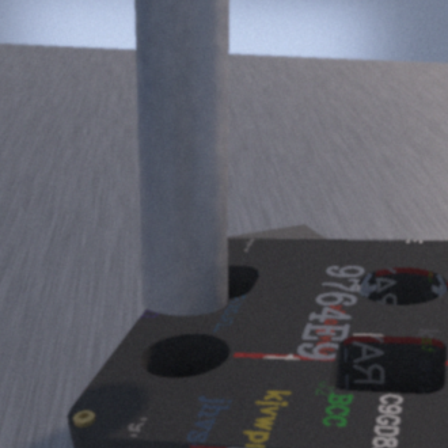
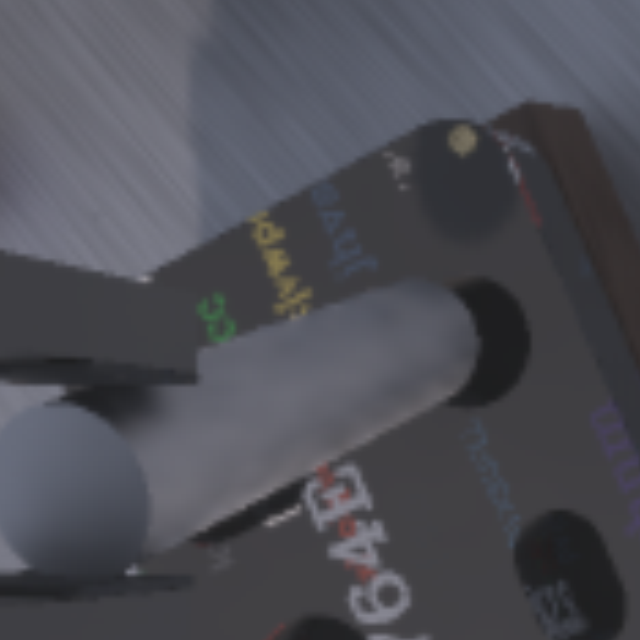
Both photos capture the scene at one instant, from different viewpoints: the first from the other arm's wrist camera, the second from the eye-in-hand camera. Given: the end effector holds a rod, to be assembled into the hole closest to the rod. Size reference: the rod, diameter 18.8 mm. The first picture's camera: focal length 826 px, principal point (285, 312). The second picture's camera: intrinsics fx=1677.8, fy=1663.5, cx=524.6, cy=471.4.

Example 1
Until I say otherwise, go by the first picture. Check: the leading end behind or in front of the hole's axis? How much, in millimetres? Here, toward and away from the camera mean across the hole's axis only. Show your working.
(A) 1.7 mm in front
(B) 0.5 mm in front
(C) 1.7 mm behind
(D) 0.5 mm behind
The first picture: leading end at (185, 301), hole at (185, 354)
The second picture: leading end at (418, 341), hole at (466, 341)
Let g be the gap along the axis, d the offset away from the first picture's camera, and s the offset to the right in the first picture
s ≈ 1.5 mm
In the first picture it looks 11.7 mm out along the axis: 0.88 g + 0.48 d = 11.7
In the second picture it looks 7.2 mm out along the axis: 0.36 g - 0.66 d + 0.66 s = 7.2
Solving: g = 14.2 mm, d = -1.7 mm
Answer: A
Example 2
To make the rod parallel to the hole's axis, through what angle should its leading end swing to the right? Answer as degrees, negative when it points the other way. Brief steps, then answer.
Leading end at (185, 301)
50 mm back along its center line: (182, 68)
If it were straight, that would be at (154, 73)
The difference has a component of 29.5 px to the right
At about 5.02 px/mm, that's 29.5 / 5.02 = 5.9 mm
Its back end leans asin(5.9 / 50) = 7° that way, so its leading end points to the left
Answer: 7
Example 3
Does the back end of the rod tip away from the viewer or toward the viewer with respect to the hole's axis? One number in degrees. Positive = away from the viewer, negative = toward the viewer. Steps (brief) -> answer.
If it were straight, the rod would be seen about 65° from end-on
It's seen about 72° from end-on
Its back end leans 72 - 65 = 7° away from the viewer, so its leading end points toward the viewer
Answer: 7
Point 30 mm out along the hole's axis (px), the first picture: (168, 234)
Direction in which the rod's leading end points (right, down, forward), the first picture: [-0.03, 0.95, 0.32]
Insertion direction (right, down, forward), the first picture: [0.07, 0.89, 0.44]
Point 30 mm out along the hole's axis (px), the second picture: (388, 341)
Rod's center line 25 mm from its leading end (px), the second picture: (347, 372)
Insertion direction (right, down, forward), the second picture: [0.33, -0.07, 0.94]
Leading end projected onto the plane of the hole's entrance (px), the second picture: (453, 341)
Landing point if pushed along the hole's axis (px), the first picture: (192, 357)
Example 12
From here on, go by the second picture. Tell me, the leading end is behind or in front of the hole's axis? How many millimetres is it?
2.2 mm behind
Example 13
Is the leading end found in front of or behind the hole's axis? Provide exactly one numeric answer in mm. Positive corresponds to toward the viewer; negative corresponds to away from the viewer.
-2.2
